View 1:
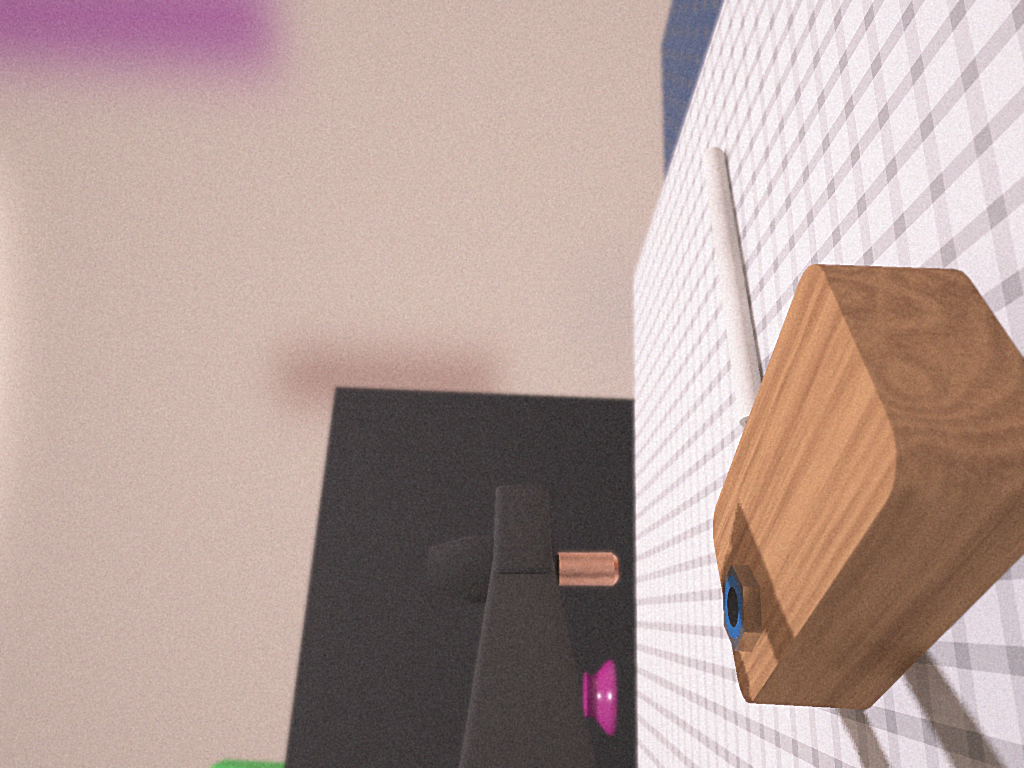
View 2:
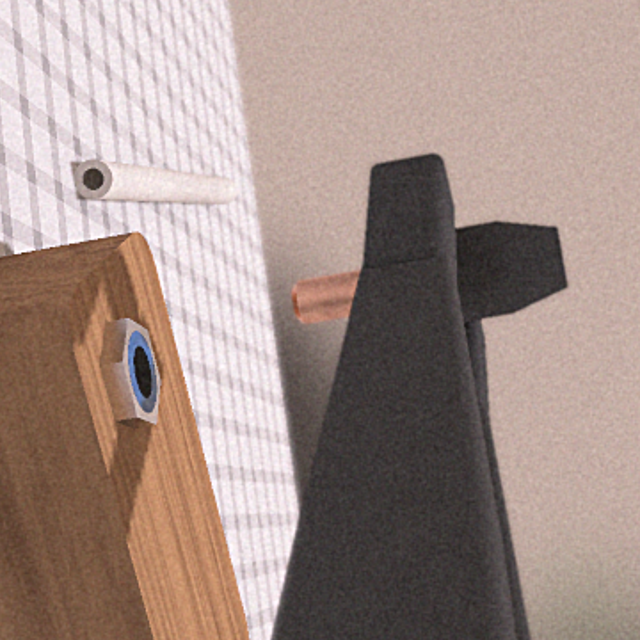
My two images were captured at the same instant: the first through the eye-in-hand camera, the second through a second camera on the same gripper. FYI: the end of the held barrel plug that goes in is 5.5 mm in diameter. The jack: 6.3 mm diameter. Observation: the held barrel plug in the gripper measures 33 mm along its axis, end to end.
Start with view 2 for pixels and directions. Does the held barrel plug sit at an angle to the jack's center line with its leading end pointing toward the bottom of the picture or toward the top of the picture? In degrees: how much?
0°
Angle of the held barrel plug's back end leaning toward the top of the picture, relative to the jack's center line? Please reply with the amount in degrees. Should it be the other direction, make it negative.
0
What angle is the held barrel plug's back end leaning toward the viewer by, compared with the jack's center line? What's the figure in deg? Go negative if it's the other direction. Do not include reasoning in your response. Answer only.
3
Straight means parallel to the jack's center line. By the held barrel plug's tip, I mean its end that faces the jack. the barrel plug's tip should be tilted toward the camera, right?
yes
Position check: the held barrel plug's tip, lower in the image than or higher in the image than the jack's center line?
Higher
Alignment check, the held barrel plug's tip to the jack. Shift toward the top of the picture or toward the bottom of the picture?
Down
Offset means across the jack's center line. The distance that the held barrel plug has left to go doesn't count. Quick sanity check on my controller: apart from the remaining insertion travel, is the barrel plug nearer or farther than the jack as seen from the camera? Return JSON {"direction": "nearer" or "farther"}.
{"direction": "farther"}
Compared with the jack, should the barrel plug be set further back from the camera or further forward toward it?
Further forward
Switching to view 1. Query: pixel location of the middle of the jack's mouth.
(732, 606)
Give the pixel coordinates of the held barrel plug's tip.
(616, 568)
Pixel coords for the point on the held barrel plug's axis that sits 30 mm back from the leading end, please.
(444, 568)
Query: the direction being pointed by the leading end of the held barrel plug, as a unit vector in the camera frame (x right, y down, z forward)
[1.00, 0.00, 0.00]
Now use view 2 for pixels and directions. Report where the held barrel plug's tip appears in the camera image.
(296, 303)
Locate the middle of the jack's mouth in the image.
(142, 372)
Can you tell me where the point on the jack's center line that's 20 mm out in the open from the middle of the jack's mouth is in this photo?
(309, 342)
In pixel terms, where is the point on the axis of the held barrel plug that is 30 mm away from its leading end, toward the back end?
(540, 261)
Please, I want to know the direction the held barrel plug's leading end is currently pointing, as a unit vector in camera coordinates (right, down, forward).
[-0.98, 0.17, 0.11]
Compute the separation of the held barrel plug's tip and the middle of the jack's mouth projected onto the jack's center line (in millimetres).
18.1 mm
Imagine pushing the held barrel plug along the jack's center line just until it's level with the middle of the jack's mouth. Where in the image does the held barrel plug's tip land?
(151, 329)
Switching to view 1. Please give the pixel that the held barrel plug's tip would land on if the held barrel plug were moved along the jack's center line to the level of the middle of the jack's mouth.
(721, 573)
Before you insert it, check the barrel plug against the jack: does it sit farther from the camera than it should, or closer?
Farther
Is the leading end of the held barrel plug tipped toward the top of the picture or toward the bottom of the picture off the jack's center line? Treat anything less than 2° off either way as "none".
Up
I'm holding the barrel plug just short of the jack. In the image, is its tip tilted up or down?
Up
